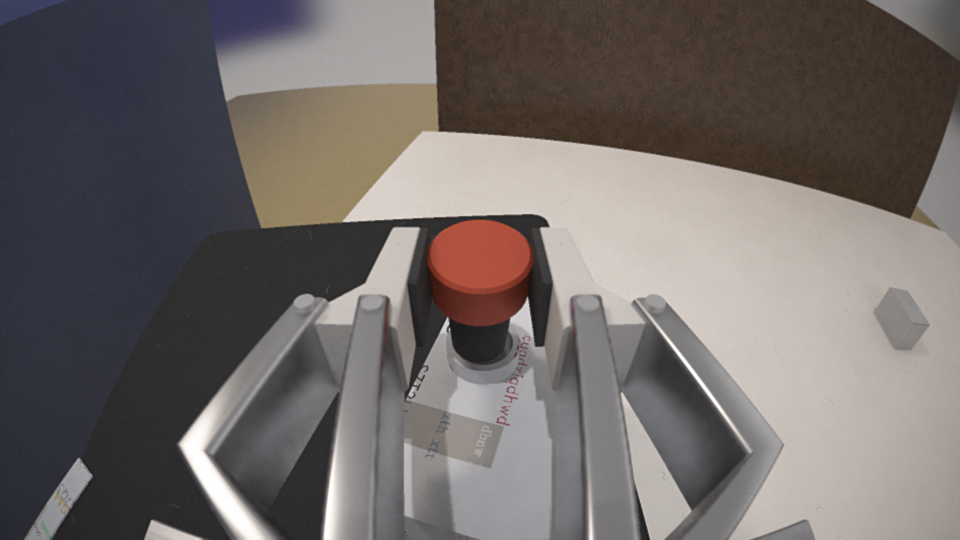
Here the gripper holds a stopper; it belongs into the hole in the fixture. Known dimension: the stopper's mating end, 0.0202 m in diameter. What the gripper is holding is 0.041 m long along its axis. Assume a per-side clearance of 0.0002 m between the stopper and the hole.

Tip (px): (479, 339)
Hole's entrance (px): (483, 341)
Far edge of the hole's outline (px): (483, 320)
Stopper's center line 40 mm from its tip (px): (480, 253)
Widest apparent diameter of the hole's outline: 59 px
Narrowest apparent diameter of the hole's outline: 45 px
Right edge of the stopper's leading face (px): (506, 339)
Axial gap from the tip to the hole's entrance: 2 mm
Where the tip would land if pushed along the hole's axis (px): (479, 343)

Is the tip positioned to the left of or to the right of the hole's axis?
Left

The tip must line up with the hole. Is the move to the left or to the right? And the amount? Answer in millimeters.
Right, 1 mm

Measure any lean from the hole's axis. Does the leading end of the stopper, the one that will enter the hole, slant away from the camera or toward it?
away

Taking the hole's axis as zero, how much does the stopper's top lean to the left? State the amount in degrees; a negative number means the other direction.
0
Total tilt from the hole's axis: 7°
